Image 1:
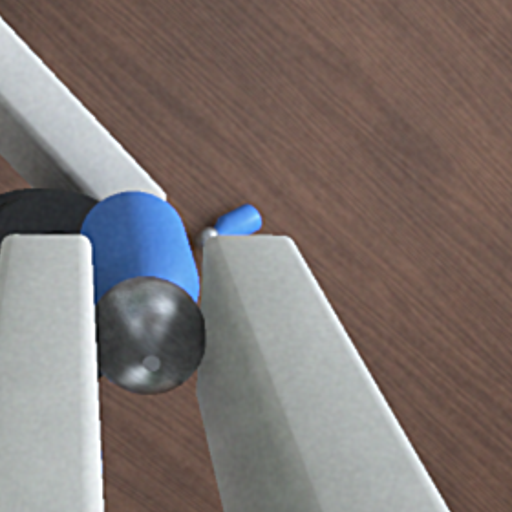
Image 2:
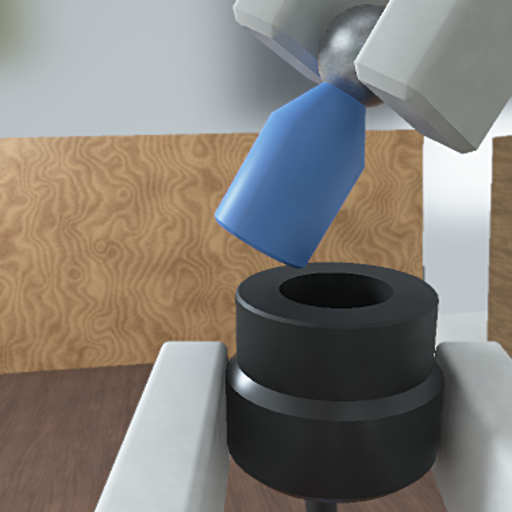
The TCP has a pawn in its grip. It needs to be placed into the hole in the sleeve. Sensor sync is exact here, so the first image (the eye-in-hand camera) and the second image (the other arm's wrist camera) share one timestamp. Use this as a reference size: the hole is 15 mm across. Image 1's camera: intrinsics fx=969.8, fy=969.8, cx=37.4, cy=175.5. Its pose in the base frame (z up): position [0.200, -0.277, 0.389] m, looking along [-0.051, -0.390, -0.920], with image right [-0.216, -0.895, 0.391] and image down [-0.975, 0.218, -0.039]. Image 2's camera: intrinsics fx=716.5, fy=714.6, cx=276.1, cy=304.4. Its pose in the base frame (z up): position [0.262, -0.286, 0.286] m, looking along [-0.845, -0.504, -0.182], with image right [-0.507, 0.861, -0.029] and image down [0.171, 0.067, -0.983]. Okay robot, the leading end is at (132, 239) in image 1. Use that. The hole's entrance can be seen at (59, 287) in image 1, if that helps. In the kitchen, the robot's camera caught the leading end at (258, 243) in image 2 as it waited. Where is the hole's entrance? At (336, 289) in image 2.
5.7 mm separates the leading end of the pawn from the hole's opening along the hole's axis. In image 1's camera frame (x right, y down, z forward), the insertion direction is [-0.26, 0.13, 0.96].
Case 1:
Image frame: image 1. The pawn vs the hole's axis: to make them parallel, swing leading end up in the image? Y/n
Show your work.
Leading end at (132, 239)
30 mm back along its center line: (149, 349)
If it were straight, that would be at (238, 218)
The difference has a component of 117.8 px down in the image
At about 10.03 px/mm, that's 117.8 / 10.03 = 11.7 mm
Its rear end leans asin(11.7 / 30) = 23° that way, so its leading end points up in the image
Answer: no
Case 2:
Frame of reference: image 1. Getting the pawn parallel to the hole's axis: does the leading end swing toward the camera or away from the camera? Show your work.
Leading end at (132, 239)
30 mm back along its center line: (149, 349)
If it were straight, that would be at (238, 218)
The difference has a component of 91.1 px toward the camera
At about 9.15 px/mm, that's 91.1 / 9.15 = 10.0 mm
Its rear end leans asin(10.0 / 30) = 19° that way, so its leading end points away from the camera
Answer: toward
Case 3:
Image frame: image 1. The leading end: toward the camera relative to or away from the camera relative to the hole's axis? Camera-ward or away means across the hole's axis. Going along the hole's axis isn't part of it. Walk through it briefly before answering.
Image 1: leading end at (132, 239), hole at (59, 287)
Image 2: leading end at (258, 243), hole at (336, 289)
Let g be the gap along the axis, d the offset away from image 1's camera, and s the offset downward in image 1
s ≈ -4.9 mm
In image 1 it looks 9.9 mm out along the axis: 0.29 g + 0.96 d + 0.06 s = 9.9
In image 2 it looks 5.7 mm out along the axis: 0.95 g + 0.17 d + 0.26 s = 5.7
Solving: g = 5.8 mm, d = 8.9 mm
Answer: away
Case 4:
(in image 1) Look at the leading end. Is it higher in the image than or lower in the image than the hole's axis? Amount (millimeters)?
higher, 4.9 mm
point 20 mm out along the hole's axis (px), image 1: (109, 283)
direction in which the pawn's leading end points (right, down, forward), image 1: [0.03, -0.31, 0.95]
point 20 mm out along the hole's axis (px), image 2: (341, 133)
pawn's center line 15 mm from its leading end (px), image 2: (317, 141)
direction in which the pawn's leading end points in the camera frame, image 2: [-0.50, 0.84, 0.18]
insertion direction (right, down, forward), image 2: [0.00, 0.94, 0.33]
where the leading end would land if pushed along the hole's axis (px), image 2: (258, 285)
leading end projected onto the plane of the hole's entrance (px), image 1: (116, 242)
